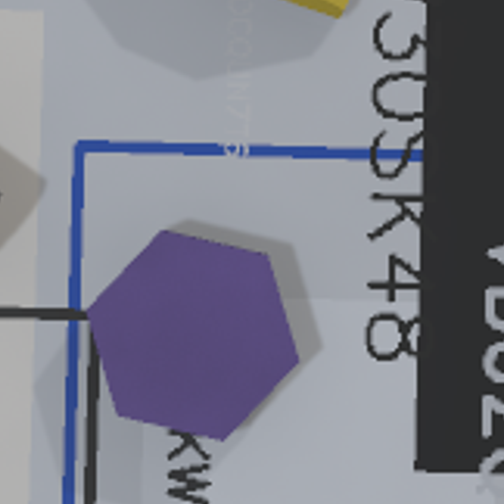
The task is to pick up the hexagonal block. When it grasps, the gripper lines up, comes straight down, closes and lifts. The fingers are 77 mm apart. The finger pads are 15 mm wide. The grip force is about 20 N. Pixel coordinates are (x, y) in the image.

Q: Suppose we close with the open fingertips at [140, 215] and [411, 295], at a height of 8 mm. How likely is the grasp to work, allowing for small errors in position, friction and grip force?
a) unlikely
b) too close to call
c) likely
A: b
